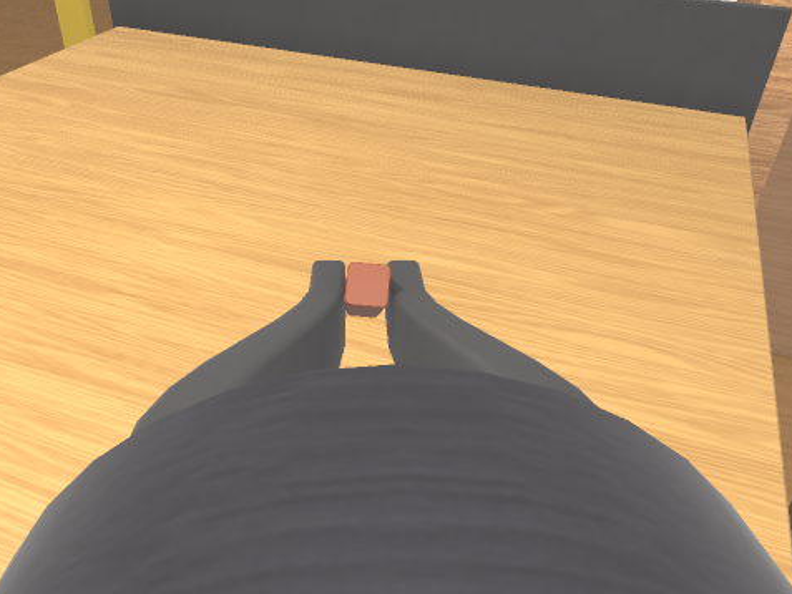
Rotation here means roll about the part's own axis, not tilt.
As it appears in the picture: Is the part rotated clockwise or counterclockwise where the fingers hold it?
Clockwise
